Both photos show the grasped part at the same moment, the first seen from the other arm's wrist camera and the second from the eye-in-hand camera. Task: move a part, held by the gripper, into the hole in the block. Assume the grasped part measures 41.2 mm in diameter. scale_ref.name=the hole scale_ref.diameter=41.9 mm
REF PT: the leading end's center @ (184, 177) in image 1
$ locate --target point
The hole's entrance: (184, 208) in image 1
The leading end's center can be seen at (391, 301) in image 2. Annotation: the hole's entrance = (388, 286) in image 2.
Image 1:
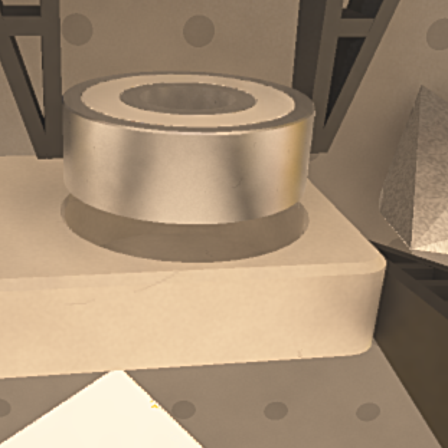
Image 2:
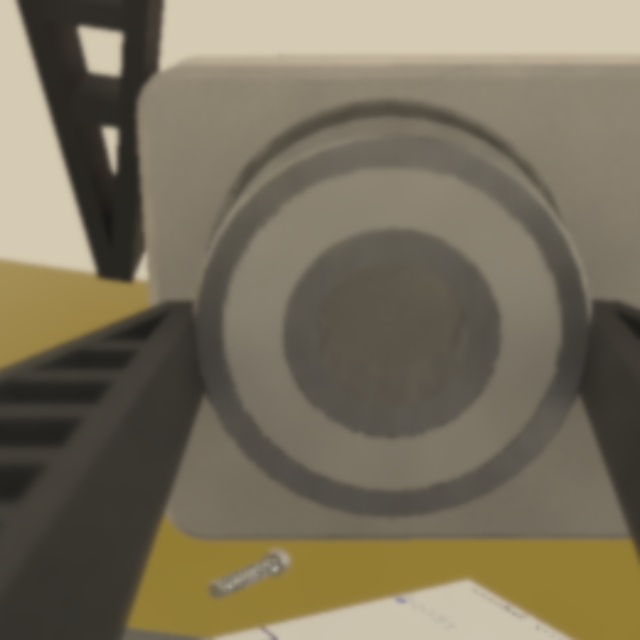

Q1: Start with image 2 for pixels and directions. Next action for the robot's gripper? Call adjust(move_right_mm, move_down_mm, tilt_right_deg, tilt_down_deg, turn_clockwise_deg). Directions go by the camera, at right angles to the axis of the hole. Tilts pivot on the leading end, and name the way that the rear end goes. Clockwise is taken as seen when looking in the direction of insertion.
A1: adjust(-0.2, -0.3, 0, 0, 0)
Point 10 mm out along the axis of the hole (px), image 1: (187, 154)
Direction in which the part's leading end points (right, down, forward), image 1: [-0.02, 0.89, 0.46]
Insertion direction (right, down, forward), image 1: [-0.03, 0.89, 0.46]
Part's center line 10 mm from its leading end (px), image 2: (391, 326)
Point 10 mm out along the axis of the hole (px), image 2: (389, 308)
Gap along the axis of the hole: 0.0057 m
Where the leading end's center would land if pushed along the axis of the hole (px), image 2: (390, 289)
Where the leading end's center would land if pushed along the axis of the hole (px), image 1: (182, 208)
